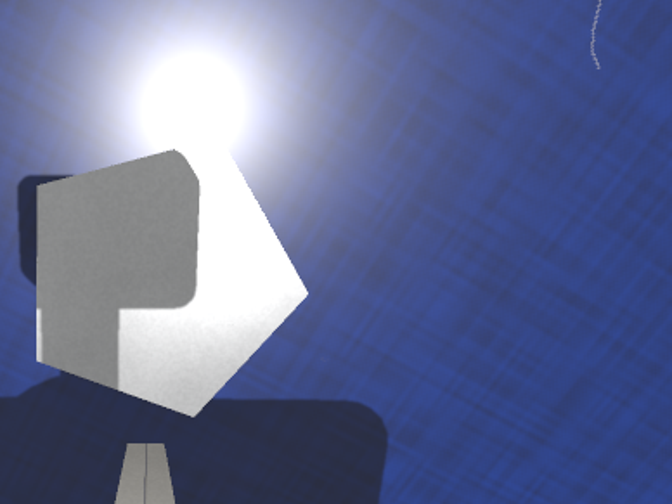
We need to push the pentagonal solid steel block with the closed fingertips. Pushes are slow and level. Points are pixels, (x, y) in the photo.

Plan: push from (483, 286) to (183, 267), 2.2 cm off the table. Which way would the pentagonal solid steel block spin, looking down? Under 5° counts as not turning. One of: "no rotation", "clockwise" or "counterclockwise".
no rotation
